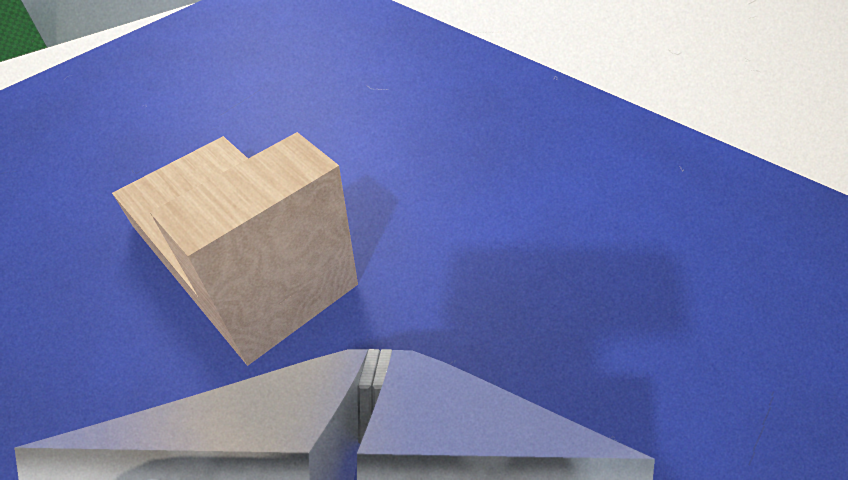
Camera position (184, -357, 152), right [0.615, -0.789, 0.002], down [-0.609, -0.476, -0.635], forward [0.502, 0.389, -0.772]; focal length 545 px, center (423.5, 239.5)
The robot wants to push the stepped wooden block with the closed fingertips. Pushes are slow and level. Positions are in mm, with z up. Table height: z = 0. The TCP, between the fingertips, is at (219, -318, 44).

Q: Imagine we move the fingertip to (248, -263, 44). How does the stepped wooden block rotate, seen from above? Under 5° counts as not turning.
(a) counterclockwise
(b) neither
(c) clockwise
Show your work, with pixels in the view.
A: The push goes from (380, 374) to (300, 187).
In the view, it goes mostly up.
The center of mass is at (242, 237). Projected to the push's height, it's at (219, 179).
The push's line passes right of the center of mass.
Pushing up, right of the center of mass, turns it counterclockwise.
Answer: a
